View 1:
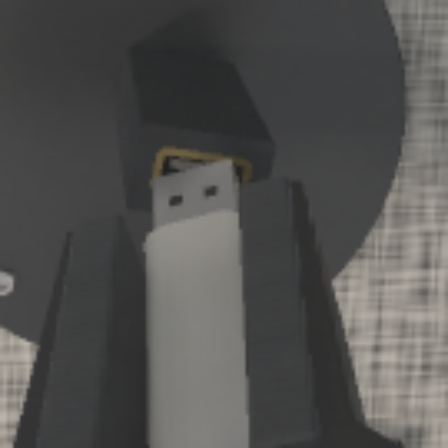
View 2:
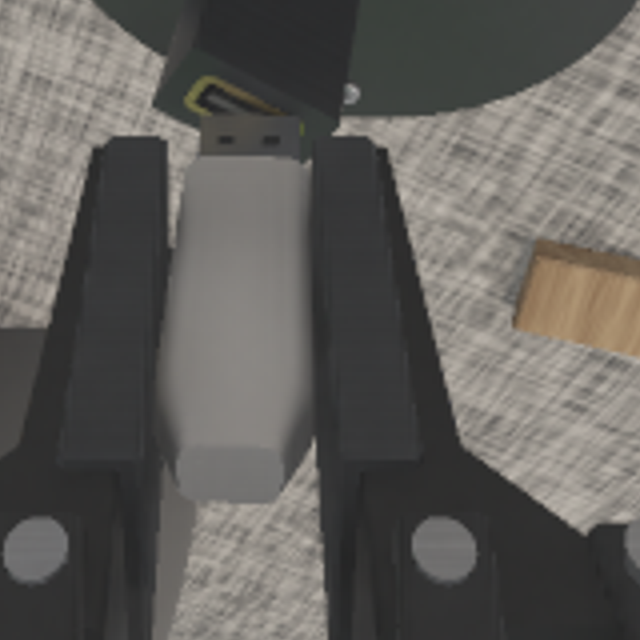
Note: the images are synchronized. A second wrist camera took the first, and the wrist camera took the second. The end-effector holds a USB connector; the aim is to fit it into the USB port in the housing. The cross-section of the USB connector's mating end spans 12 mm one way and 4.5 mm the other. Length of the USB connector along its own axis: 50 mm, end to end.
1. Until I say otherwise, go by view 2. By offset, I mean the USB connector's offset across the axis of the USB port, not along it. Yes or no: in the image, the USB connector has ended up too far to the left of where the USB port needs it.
No
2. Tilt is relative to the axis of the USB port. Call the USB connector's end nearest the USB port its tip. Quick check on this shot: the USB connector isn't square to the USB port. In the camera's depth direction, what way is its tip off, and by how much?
Away from the camera, 18°
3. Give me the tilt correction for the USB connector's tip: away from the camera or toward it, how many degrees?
Toward the camera, 18°
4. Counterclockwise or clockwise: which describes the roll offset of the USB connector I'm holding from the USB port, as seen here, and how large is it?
Counterclockwise, 29°.
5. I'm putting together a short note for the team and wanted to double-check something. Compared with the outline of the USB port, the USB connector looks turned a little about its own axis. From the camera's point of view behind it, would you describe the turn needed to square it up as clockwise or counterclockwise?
Clockwise
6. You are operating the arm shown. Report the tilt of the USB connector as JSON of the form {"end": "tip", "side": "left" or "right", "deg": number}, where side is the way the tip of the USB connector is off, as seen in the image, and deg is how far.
{"end": "tip", "side": "left", "deg": 6}
